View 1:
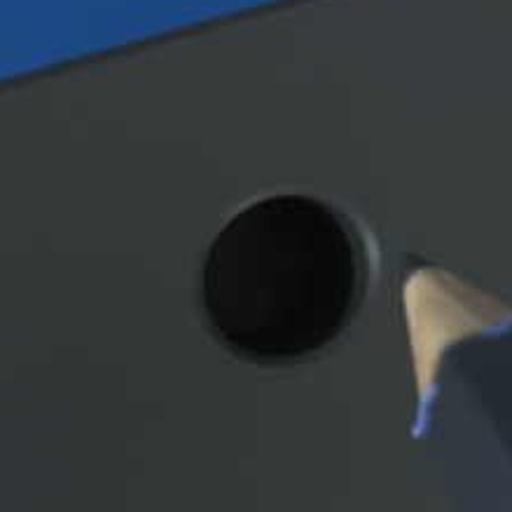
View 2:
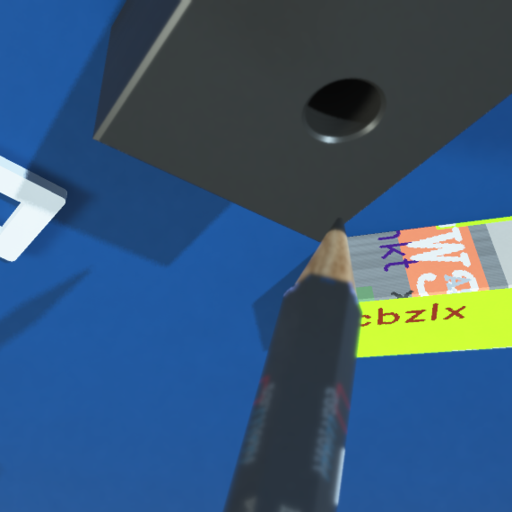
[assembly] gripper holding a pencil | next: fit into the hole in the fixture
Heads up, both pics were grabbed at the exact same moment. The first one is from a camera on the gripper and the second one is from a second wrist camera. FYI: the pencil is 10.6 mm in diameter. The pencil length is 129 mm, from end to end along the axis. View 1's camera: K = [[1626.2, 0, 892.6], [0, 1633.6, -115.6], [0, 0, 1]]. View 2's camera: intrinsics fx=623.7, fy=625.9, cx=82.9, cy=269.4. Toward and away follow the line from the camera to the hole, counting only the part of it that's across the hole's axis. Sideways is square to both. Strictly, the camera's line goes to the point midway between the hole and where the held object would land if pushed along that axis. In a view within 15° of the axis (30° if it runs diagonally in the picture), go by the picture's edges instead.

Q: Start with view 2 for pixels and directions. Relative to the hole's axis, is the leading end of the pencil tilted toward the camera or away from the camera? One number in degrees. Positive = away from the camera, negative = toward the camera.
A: 18

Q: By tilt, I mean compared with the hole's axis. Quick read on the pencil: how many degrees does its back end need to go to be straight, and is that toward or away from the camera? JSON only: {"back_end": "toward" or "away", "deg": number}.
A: {"back_end": "away", "deg": 18}

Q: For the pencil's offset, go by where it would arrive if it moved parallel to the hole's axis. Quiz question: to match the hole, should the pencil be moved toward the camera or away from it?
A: Toward it

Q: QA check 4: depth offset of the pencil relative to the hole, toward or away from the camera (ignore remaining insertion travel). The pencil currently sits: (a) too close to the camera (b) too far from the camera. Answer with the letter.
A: b

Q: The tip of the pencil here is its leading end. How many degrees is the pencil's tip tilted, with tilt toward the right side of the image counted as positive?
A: 10°
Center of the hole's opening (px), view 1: [289, 275]
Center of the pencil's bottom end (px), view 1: [408, 259]
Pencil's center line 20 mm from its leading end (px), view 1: [491, 382]
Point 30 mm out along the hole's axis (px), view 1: [357, 289]
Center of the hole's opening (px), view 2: [343, 111]
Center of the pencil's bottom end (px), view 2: [339, 220]
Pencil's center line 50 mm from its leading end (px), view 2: [289, 462]
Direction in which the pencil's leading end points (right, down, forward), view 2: [0.40, -0.59, 0.71]
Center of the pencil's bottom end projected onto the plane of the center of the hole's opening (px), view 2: [323, 130]
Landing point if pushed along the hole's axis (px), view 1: [349, 253]
